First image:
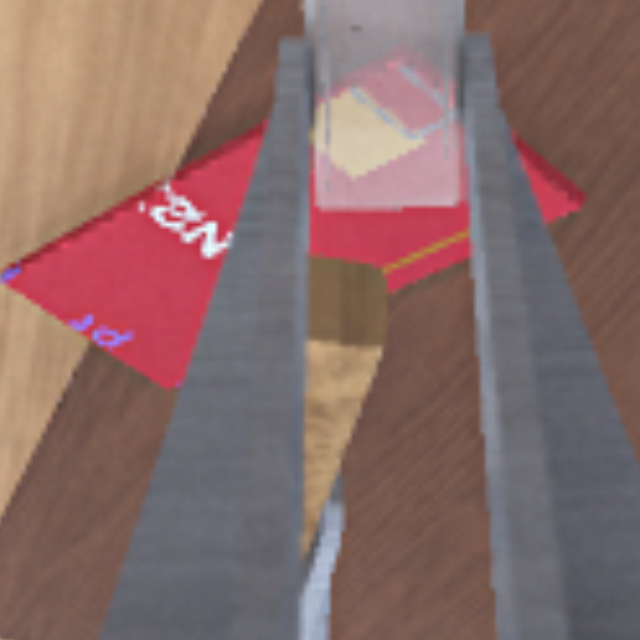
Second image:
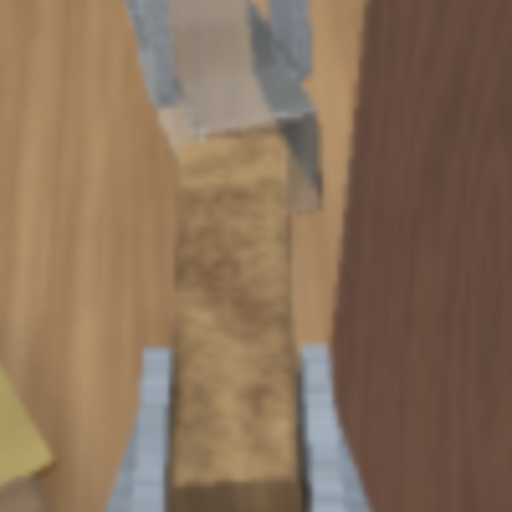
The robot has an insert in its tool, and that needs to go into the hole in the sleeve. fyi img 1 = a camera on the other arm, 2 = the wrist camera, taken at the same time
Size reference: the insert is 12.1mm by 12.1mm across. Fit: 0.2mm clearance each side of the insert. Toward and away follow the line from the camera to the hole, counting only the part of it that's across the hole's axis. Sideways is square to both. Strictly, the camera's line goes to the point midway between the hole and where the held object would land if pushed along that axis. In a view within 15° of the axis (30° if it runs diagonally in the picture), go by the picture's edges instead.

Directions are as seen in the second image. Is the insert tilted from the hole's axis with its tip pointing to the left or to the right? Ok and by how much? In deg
14° right

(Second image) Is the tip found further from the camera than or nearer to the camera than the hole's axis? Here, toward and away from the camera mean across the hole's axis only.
Nearer

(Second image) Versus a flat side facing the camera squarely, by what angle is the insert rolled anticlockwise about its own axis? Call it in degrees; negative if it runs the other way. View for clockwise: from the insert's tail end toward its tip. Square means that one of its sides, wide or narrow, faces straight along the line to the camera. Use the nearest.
5
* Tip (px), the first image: [331, 299]
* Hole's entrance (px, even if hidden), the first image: [387, 159]
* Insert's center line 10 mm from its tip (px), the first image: [312, 357]
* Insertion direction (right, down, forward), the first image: [0.00, -0.74, -0.67]
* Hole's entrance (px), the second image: [263, 172]
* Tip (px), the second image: [234, 183]
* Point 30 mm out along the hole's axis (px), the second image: [334, 313]
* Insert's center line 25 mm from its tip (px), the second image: [236, 318]
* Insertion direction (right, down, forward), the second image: [-0.28, -0.64, 0.71]
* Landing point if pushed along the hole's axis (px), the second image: [207, 125]
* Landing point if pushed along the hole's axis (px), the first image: [327, 216]

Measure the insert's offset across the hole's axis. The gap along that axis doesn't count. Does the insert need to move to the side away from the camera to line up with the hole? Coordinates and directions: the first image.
Yes

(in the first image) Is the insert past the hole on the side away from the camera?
No
